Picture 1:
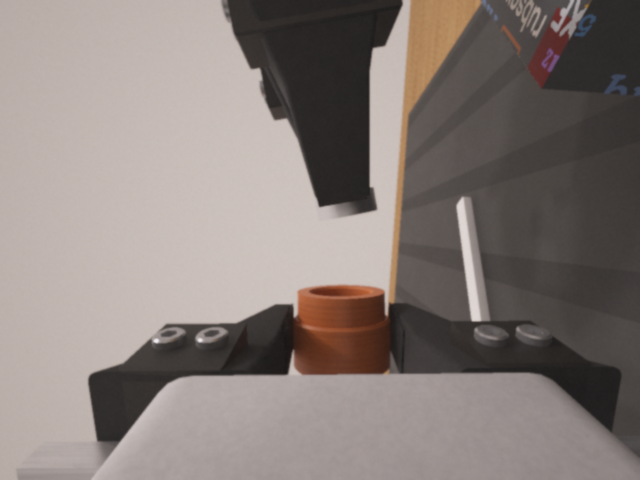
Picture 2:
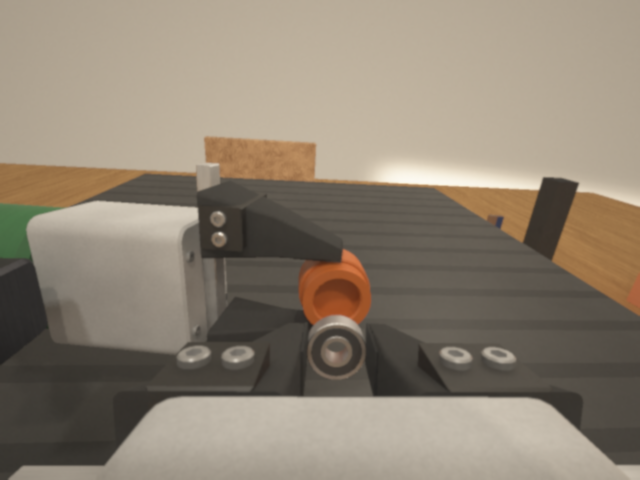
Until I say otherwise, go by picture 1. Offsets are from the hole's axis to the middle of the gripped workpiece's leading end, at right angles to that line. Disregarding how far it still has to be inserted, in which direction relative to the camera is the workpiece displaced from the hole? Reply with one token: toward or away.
toward
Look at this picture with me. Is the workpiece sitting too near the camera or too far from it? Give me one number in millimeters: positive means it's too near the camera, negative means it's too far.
+3.3 mm
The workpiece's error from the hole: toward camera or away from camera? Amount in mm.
Toward camera, 3.3 mm.
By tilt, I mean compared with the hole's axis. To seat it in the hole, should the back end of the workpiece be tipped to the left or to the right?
right
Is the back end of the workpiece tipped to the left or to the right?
left
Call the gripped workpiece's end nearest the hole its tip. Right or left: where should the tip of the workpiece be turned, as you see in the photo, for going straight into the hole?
left
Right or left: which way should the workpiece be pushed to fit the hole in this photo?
It should be pushed to the left.
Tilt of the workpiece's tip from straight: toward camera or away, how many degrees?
Away, 5.7°
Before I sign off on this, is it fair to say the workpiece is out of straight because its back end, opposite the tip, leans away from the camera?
No
